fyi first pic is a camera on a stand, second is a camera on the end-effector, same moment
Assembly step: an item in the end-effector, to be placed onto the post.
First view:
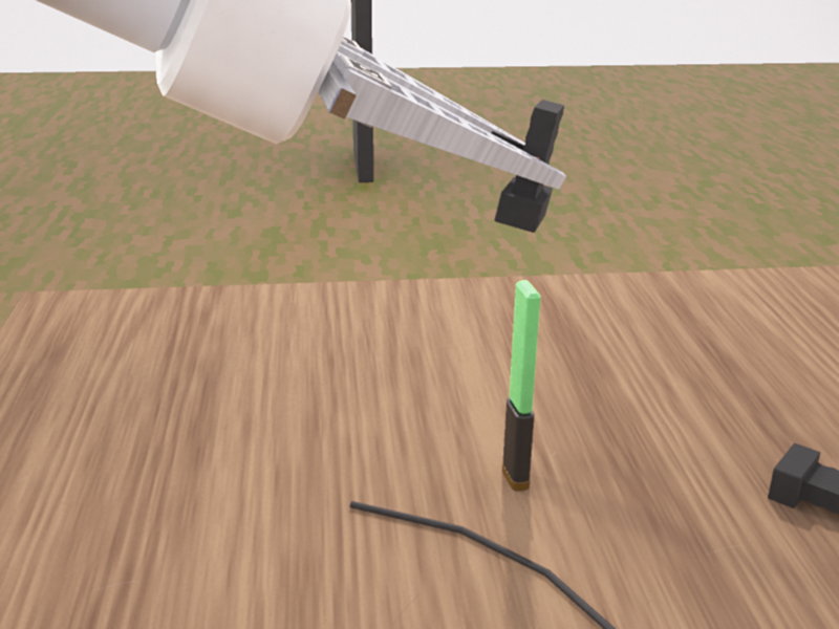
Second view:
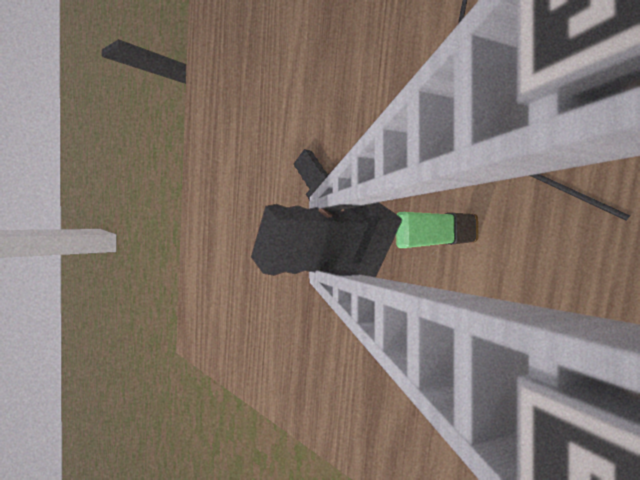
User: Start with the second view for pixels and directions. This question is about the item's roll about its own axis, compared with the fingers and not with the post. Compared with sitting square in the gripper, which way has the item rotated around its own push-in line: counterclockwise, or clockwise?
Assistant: It has rotated clockwise, by 31 degrees.
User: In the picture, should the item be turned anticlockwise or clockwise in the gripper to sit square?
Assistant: anticlockwise
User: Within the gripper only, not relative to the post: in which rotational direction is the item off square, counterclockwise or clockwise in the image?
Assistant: Clockwise
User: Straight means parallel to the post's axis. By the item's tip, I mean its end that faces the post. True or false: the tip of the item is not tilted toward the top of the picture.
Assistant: True
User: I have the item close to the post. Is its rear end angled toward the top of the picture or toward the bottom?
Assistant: Top
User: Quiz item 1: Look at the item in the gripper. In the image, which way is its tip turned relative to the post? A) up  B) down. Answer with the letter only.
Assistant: B
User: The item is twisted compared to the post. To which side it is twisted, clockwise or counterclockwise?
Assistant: Clockwise
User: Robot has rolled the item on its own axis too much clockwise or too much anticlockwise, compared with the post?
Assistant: clockwise
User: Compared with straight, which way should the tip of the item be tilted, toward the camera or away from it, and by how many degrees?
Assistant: Away from the camera, 11°
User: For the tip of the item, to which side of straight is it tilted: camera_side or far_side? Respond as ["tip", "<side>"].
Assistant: ["tip", "camera_side"]
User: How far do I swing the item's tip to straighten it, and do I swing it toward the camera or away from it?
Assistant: 11°, away from the camera
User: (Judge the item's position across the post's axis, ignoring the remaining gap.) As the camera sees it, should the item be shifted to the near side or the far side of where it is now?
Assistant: the far side
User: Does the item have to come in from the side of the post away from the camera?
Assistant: No
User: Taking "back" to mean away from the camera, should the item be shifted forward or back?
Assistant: back
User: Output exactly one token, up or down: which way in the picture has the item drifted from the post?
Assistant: down
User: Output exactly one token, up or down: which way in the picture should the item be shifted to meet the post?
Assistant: up
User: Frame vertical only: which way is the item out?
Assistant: Toward the bottom
